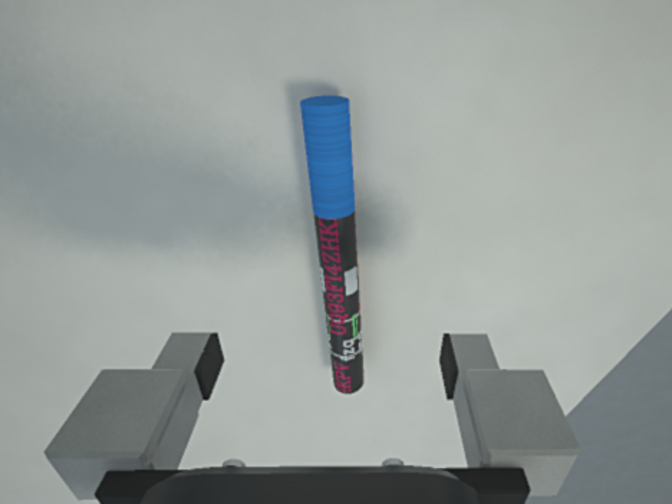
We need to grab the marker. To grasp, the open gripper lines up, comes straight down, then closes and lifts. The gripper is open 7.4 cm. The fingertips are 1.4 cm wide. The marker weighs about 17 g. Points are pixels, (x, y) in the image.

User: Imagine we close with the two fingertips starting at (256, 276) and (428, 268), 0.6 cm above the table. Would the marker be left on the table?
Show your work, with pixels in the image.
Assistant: Way in: clear.
The fingers overlap it by 1.0 cm from their tips.
Width at the pads: 1.5 cm
Once gripped, the pads press on it head-on.
Weight: about 17 g
Center of mass: (339, 271), 0.2 cm horizontally from the middle of where it's gripped
The pads can hold that.
Answer: No.
